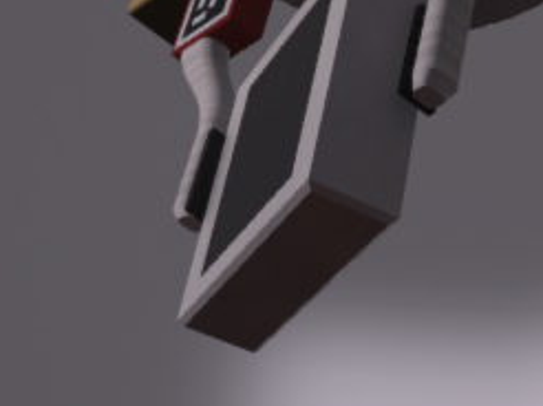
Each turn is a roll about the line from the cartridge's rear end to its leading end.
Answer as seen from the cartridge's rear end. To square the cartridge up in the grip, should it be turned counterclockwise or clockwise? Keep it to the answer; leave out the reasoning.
counterclockwise
